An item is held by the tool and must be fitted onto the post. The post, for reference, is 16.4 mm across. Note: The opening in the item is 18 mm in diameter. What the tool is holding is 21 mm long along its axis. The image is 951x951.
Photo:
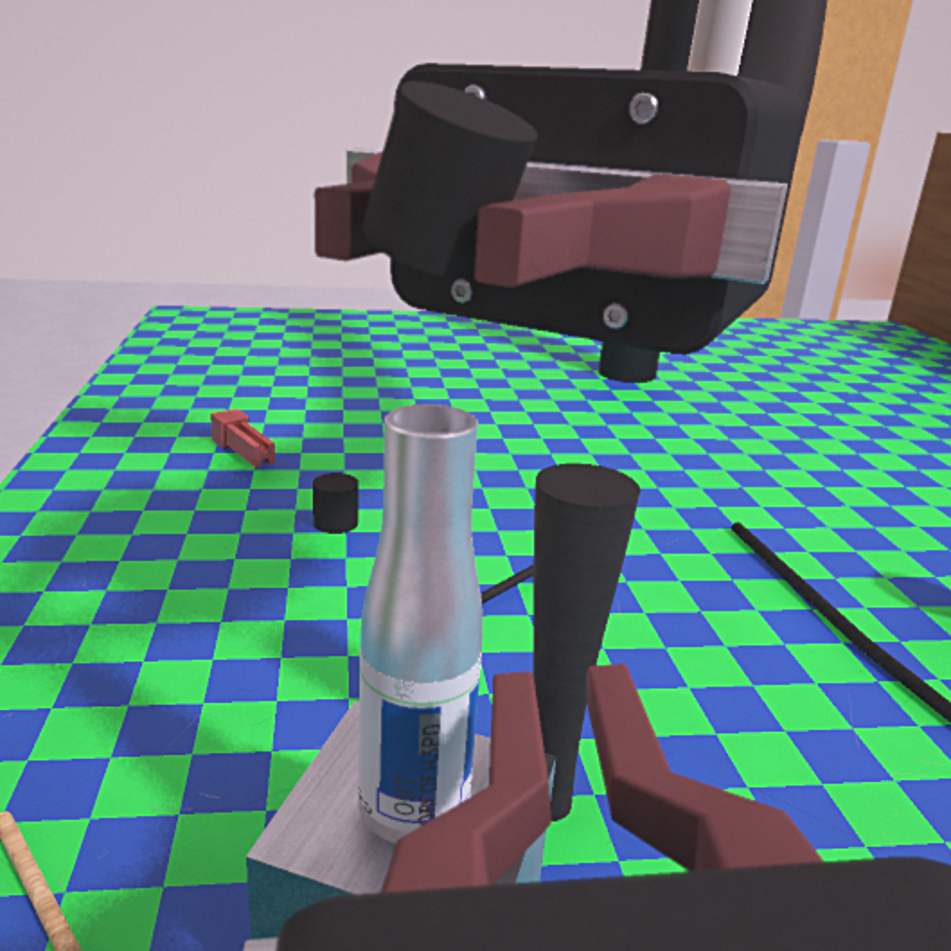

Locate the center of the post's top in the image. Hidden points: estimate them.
(431, 418)
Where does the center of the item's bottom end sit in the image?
(425, 246)
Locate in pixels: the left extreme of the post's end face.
(385, 416)
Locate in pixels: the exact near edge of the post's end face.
(431, 435)
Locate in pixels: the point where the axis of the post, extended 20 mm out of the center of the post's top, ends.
(436, 305)
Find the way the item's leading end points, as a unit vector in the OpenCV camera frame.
[-0.31, 0.76, 0.58]
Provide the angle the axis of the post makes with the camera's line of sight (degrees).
70 degrees
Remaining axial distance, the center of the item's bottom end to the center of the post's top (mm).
30 mm
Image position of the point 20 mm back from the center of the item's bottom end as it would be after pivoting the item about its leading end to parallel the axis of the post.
(431, 108)
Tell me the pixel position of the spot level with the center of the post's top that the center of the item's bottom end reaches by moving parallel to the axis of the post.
(418, 425)
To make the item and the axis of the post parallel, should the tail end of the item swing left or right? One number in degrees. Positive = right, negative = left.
-15
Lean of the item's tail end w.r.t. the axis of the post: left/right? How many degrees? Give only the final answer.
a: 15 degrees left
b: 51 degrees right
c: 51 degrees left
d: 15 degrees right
d
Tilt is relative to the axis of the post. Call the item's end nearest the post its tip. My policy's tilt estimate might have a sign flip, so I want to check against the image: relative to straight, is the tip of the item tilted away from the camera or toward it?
The tip is tilted away from the camera.
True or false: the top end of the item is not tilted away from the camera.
True
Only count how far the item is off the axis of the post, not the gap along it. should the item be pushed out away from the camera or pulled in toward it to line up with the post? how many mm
pushed out away from the camera, 4 mm
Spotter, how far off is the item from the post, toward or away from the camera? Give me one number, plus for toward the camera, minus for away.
+4 mm
